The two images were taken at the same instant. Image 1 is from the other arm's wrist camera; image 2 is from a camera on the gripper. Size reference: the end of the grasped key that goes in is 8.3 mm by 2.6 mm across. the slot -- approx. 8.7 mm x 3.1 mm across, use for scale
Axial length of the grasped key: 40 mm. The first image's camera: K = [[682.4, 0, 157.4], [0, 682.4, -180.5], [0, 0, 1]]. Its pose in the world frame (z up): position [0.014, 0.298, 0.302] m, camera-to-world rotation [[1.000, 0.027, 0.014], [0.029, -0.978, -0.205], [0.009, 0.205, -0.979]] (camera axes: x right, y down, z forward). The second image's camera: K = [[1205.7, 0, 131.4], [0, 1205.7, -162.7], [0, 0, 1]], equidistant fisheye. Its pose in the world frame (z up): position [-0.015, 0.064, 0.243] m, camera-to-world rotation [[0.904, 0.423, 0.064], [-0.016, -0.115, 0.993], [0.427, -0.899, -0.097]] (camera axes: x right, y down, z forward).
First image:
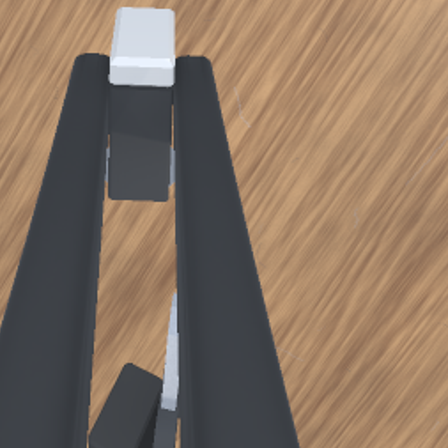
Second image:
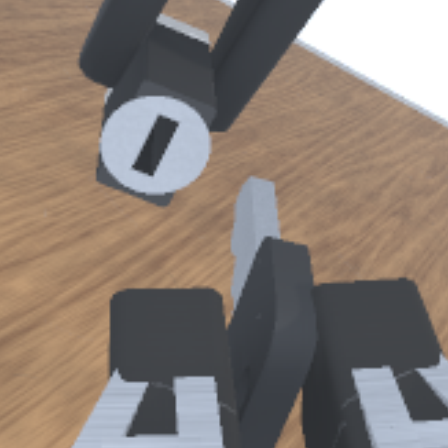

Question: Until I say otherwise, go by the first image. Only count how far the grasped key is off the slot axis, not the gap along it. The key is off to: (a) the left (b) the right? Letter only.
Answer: b

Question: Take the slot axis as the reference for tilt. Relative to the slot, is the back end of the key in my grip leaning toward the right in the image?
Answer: No

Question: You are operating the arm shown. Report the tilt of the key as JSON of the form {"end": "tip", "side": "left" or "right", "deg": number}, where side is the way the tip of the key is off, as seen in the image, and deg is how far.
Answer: {"end": "tip", "side": "right", "deg": 2}

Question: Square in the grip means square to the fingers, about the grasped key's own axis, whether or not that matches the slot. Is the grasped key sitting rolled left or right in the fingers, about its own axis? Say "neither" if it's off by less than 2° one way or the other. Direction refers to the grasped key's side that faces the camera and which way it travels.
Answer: right

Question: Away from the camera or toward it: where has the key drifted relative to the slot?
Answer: Toward it

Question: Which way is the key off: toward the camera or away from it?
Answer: Toward the camera, 8 mm.
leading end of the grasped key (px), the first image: (179, 300)
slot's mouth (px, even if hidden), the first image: (140, 163)
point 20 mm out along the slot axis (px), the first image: (138, 248)
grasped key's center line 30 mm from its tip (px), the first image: (168, 416)
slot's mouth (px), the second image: (155, 145)
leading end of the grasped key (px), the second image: (249, 198)
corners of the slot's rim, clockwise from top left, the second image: (158, 113), (180, 122), (152, 176), (131, 168)
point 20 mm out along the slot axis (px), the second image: (154, 222)
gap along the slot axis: 22 mm
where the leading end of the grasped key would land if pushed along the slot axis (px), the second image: (238, 115)
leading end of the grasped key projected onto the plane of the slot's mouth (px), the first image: (184, 203)

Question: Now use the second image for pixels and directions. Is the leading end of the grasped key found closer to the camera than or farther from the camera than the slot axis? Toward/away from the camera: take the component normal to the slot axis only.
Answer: closer

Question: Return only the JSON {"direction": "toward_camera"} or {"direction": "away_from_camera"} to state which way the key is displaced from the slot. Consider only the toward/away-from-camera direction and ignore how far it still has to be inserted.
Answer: {"direction": "toward_camera"}
